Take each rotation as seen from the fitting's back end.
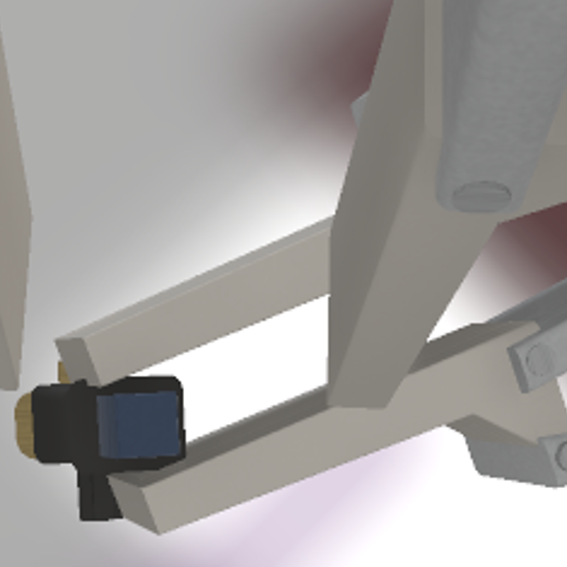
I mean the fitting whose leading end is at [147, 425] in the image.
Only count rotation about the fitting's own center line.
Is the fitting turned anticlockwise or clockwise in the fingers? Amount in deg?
anticlockwise, 19°
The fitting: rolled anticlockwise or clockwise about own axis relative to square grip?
anticlockwise
